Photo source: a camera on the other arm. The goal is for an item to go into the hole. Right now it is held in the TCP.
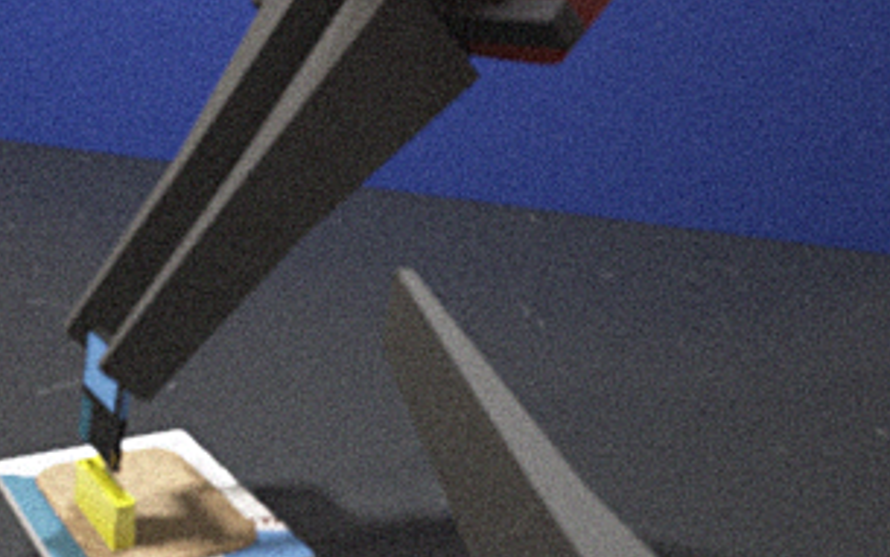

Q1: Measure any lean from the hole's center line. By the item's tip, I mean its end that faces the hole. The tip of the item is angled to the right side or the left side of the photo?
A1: It is angled to the left side.

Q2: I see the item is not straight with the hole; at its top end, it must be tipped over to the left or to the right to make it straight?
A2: It must be tipped to the left.

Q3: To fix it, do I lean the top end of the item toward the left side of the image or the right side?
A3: Left side

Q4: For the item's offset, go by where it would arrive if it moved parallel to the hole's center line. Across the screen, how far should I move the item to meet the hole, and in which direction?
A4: 1.9 mm to the right
